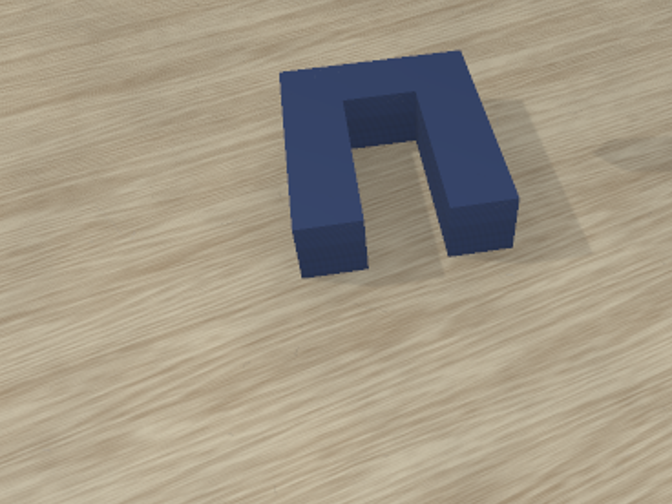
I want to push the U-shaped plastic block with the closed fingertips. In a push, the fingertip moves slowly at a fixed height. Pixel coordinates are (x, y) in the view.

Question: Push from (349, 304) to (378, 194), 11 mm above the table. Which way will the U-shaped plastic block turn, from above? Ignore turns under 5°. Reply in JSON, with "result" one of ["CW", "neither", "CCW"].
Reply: {"result": "neither"}
